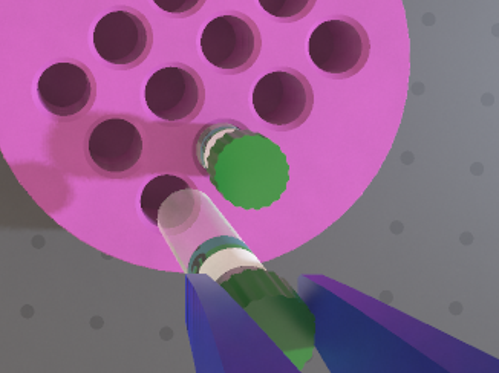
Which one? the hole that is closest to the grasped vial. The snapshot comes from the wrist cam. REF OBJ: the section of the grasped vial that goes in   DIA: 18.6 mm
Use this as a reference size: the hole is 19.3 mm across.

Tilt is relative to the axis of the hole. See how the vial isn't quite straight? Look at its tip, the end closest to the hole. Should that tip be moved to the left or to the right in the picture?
Right
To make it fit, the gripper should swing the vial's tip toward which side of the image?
Right
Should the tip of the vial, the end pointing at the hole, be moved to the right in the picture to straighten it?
Yes
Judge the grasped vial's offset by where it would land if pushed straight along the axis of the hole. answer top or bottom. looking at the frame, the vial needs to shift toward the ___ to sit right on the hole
bottom
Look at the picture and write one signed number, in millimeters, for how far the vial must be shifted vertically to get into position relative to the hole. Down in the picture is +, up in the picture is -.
+4.0 mm
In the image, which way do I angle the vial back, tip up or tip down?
Tip down
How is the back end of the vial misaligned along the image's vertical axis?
Tilted down
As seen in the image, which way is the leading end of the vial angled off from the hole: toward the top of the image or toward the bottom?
top
